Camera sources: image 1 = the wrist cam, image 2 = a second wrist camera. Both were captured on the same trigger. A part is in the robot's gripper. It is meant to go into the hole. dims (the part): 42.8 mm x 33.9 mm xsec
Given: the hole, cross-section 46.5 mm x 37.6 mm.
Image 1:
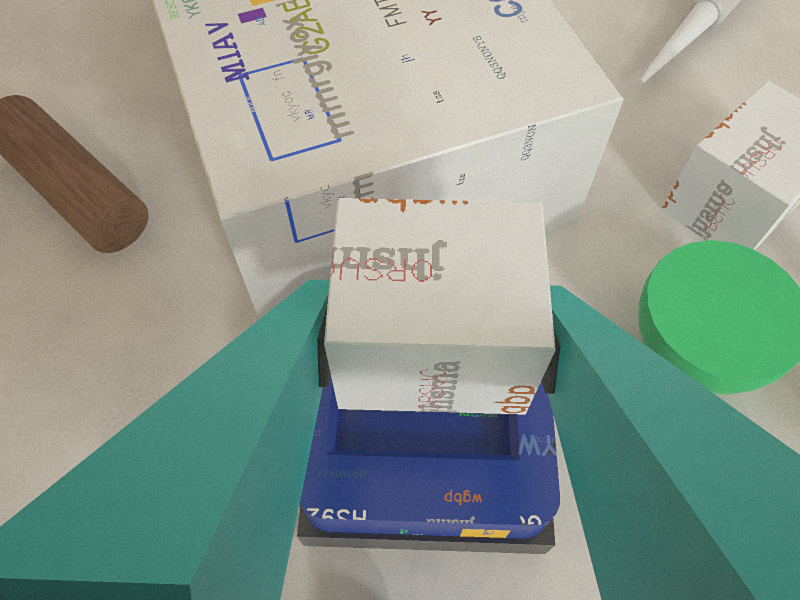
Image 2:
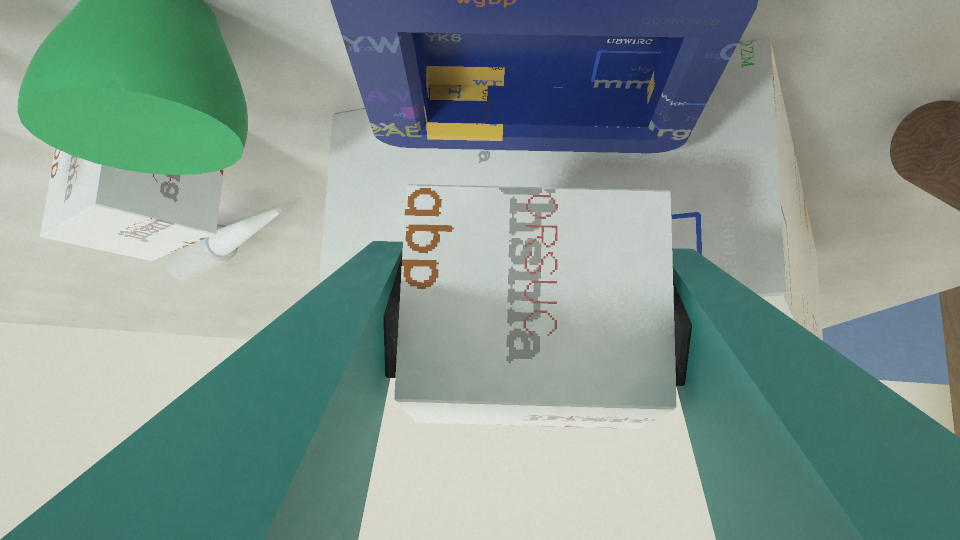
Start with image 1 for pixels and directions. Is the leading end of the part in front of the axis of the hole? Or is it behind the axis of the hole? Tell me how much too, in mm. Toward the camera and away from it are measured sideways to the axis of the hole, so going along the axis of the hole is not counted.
in front, 0.7 mm
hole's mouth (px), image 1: (423, 383)
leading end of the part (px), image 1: (432, 345)
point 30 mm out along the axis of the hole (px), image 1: (427, 334)
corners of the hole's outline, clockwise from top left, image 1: (343, 320), (505, 324), (511, 452), (334, 447)
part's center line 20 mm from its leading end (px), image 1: (435, 305)
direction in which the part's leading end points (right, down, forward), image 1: [0.01, 0.49, 0.87]
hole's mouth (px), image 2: (542, 92)
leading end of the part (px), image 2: (533, 219)
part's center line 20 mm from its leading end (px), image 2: (531, 328)
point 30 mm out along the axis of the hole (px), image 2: (540, 243)
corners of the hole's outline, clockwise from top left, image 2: (410, 38), (686, 43), (648, 136), (427, 131)
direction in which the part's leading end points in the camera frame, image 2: [0.03, -0.96, 0.26]
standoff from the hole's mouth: 25.7 mm
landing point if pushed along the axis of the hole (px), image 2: (535, 90)
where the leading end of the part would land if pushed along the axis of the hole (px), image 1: (428, 385)
